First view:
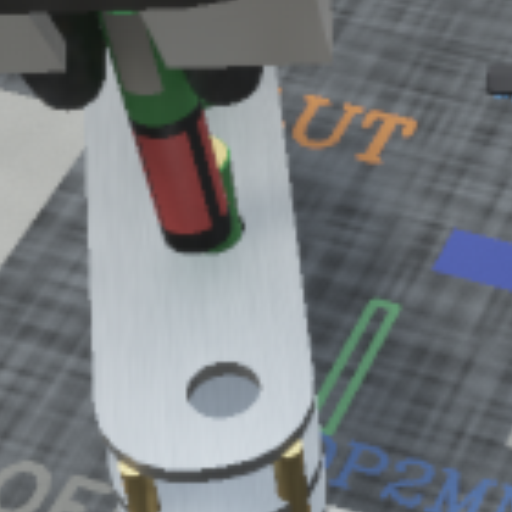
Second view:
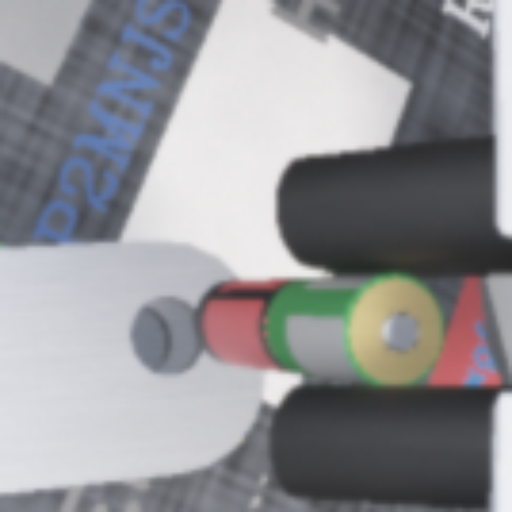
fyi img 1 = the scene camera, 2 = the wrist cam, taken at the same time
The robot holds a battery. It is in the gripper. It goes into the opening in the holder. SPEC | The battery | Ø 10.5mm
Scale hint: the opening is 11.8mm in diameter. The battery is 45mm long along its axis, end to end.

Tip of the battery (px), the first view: (198, 231)
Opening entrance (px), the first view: (223, 389)
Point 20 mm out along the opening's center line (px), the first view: (208, 302)
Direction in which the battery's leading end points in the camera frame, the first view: [0.12, 0.66, 0.74]
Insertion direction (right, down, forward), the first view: [0.03, 0.64, 0.77]
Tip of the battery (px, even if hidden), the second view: (232, 322)
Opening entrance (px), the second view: (168, 336)
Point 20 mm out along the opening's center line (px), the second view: (218, 327)
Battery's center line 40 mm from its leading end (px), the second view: (377, 330)
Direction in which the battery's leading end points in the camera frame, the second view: [-0.26, -0.09, 0.96]
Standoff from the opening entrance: 32 mm
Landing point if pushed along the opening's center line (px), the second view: (149, 336)
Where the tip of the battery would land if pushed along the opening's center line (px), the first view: (222, 376)

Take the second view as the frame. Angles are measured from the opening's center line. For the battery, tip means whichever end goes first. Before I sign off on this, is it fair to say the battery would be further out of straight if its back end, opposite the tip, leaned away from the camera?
No

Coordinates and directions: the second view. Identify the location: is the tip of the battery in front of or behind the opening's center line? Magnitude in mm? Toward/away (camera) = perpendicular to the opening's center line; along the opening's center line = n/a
In front, 3 mm

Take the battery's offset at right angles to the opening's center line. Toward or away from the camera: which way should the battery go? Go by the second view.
Away from the camera

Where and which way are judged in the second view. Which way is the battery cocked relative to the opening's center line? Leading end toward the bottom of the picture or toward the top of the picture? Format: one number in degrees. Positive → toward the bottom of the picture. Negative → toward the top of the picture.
-4.4

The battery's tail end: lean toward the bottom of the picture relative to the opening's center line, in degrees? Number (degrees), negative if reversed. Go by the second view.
4.4

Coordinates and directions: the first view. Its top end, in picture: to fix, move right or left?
right

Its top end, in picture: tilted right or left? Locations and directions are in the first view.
left
